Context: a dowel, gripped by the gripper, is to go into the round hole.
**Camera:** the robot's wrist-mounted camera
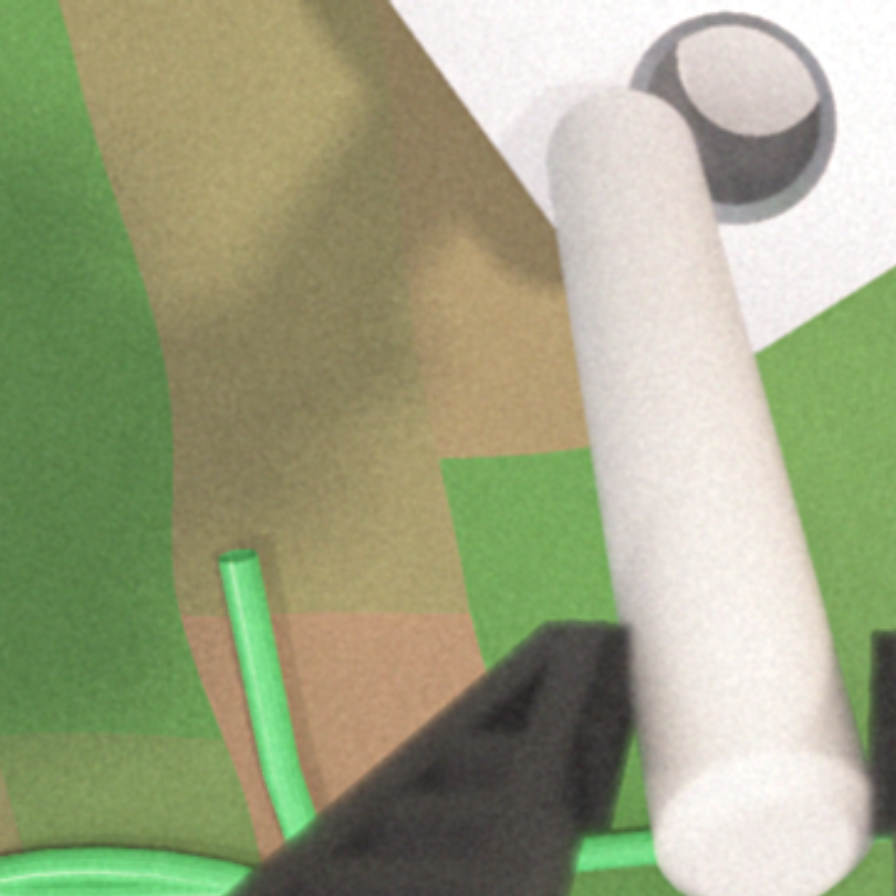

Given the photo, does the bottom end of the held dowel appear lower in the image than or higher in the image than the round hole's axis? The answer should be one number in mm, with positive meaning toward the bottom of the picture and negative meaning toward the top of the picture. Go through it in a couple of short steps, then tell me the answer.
Tip at (619, 149), round hole at (731, 120)
Gap along the axis ≈ 4.6 mm
Pushed straight in, it lands at (625, 139)
Its miss has a component of 18.7 px toward the bottom of the picture
Scale that way ≈ 10.63 px/mm
Offset = 18.7 / 10.63 = 1.8 mm
=> 1.8

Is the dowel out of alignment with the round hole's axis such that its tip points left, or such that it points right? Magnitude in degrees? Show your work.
Tip at (619, 149)
50 mm back along its center line: (689, 468)
If it were straight, that would be at (535, 291)
The difference has a component of 133.7 px right
At about 13.8 px/mm, that's 133.7 / 13.8 = 9.7 mm
Its back end leans asin(9.7 / 50) = 11° that way, so its tip points left
=> 11° left

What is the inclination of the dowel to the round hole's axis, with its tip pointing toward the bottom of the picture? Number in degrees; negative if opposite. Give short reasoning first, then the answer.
Tip at (619, 149)
50 mm back along its center line: (689, 468)
If it were straight, that would be at (535, 291)
The difference has a component of 192.3 px toward the bottom of the picture
At about 13.2 px/mm, that's 192.3 / 13.2 = 14.6 mm
Its back end leans asin(14.6 / 50) = 17° that way, so its tip points toward the top of the picture
=> -17

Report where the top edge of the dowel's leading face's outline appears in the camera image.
(617, 99)

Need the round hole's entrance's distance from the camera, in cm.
19.6 cm

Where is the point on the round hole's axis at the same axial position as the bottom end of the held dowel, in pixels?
(728, 129)
